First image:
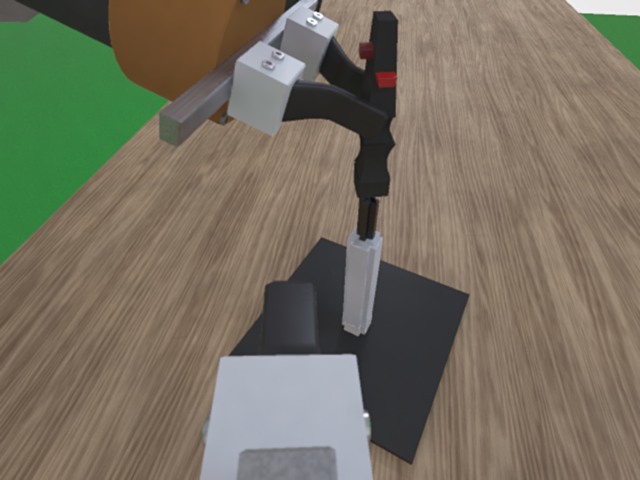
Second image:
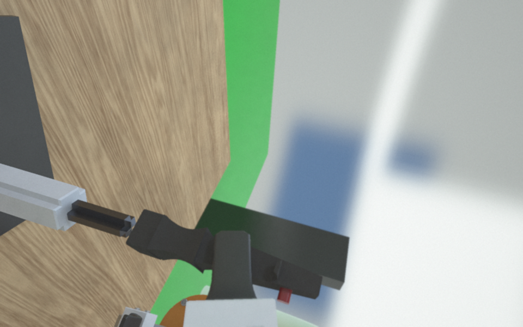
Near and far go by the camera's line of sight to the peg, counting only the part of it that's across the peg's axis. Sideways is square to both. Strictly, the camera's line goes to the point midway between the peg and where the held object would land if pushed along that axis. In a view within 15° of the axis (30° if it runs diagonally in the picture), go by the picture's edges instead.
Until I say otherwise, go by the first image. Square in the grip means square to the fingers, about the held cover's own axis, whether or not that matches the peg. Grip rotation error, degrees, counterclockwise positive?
+20°
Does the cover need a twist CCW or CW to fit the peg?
It needs a 33° twist CW.
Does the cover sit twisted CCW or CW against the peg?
It sits twisted 33° CCW.
